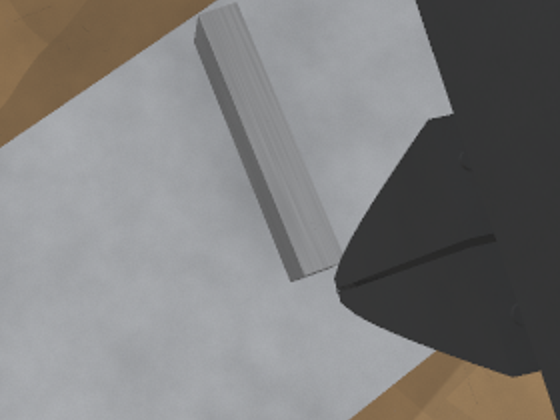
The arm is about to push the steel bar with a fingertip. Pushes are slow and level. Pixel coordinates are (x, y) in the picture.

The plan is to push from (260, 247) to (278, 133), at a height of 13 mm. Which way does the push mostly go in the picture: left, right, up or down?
up

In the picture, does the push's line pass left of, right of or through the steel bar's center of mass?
Right of it

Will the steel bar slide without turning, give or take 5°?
No
